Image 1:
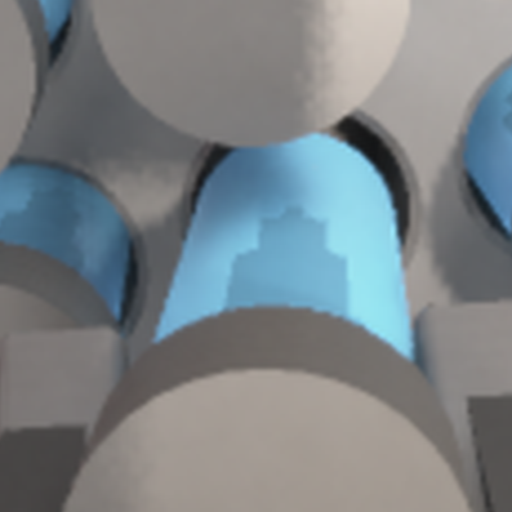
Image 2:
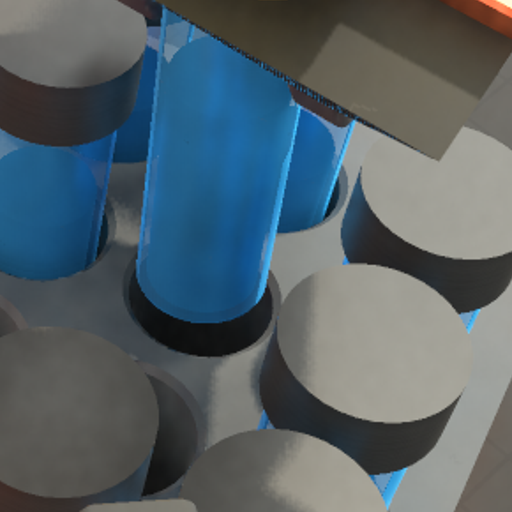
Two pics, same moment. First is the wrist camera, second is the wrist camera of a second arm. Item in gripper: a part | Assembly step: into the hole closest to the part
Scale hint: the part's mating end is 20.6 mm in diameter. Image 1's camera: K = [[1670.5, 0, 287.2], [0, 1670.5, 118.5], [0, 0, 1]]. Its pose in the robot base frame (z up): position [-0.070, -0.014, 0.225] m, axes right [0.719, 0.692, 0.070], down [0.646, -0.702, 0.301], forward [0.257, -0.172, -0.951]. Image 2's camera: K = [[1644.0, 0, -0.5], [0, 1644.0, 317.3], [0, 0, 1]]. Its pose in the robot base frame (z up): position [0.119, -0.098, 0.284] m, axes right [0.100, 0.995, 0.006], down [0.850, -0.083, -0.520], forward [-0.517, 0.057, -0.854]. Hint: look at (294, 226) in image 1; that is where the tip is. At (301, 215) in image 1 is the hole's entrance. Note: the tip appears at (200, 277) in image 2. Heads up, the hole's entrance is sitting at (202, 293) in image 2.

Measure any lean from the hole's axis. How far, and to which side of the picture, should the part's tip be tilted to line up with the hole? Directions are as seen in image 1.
4.1° to the left

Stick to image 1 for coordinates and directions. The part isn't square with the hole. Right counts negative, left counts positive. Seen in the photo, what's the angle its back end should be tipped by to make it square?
-4.1°

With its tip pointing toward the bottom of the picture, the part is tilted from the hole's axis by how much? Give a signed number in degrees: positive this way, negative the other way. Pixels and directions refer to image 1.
-0.2

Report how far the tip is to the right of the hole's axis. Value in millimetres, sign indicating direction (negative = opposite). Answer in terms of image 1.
-1

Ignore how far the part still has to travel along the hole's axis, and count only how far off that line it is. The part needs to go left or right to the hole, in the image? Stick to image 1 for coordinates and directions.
Right

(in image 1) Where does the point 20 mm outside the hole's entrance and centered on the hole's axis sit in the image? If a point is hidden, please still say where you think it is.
(312, 268)

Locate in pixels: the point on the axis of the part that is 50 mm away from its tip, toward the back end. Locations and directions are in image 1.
(280, 401)

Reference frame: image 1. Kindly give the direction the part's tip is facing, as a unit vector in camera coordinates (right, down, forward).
[0.03, -0.20, 0.98]

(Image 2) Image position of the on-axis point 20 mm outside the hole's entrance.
(223, 212)

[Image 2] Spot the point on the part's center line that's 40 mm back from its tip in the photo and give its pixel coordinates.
(228, 90)

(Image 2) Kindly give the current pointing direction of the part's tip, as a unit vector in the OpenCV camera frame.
[0.00, 0.64, 0.77]

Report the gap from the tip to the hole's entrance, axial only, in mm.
4 mm

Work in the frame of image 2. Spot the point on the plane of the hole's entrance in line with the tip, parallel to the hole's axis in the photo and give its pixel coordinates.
(197, 291)

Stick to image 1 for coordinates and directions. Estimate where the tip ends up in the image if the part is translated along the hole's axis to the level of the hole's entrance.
(293, 217)
